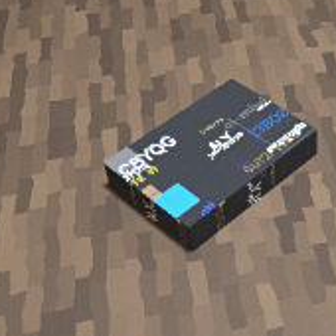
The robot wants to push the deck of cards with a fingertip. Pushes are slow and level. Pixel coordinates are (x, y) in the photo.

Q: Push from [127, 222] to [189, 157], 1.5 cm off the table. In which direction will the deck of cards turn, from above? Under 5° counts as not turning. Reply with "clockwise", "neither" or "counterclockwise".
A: clockwise
